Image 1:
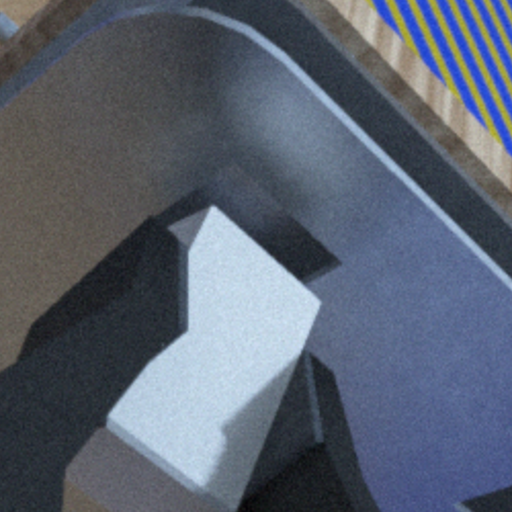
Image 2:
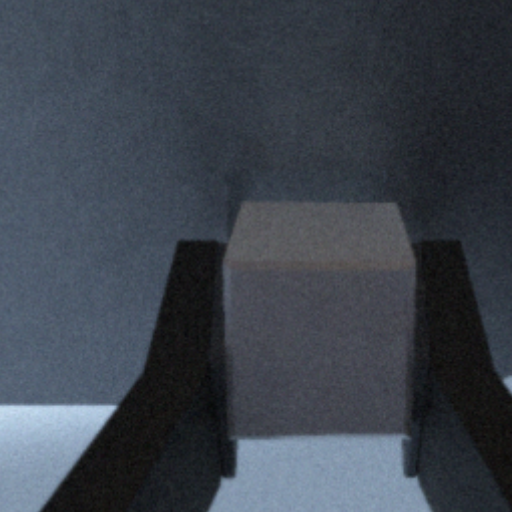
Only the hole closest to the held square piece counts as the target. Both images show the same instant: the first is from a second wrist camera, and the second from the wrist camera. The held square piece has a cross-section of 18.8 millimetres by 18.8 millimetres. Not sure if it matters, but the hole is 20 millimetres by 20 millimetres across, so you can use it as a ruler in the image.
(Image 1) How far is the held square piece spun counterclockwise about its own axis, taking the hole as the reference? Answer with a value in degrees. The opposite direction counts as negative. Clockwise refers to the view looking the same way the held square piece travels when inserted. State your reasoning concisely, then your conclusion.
Across its tip, its midline runs from (171, 227) to (268, 311)
Matched to the hole, that would run from (171, 227) to (268, 311)
So it's rolled about 0°
Final answer: 0
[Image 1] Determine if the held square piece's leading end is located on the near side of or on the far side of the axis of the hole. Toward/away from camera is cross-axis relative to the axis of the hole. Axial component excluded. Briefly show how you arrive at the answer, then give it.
Image 1: tip at (221, 270), hole at (235, 247)
Image 2: tip at (319, 275), hole at (305, 243)
Let g be the gap along the axis, d the offset away from image 1's camera, and s the offset to the right in image 1
s ≈ -0.8 mm
In image 1 it looks 3.2 mm out along the axis: 0.71 g + 0.7 d = 3.2
In image 2 it looks 4.0 mm out along the axis: 0.41 g - 0.76 d + 0.5 s = 4.0
Solving: g = 6.7 mm, d = -2.2 mm
Final answer: near side
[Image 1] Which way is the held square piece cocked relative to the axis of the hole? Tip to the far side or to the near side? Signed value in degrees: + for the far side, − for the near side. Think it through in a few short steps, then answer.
If it were straight, the held square piece would be seen about 47° from end-on
It's seen about 57° from end-on
Its back end leans 57 - 47 = 10° to the far side, so its tip points to the near side
Final answer: -10
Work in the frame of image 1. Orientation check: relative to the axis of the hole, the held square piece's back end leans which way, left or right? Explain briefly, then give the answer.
Tip at (221, 270)
30 mm back along its center line: (125, 473)
If it were straight, that would be at (156, 462)
The difference has a component of 27.3 px left
At about 9.08 px/mm, that's 27.3 / 9.08 = 3.0 mm
Its back end leans asin(3.0 / 30) = 6° that way, so its tip points right
Final answer: left
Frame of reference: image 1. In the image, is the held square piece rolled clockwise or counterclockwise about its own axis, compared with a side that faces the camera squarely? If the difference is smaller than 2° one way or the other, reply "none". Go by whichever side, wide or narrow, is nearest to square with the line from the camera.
clockwise
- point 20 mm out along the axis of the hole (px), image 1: (197, 362)
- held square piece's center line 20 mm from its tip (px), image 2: (319, 321)
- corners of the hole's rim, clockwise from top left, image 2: (224, 169), (384, 170), (380, 311), (230, 311)
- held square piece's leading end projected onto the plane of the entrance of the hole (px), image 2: (319, 252)
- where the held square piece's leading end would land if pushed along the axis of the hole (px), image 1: (233, 234)
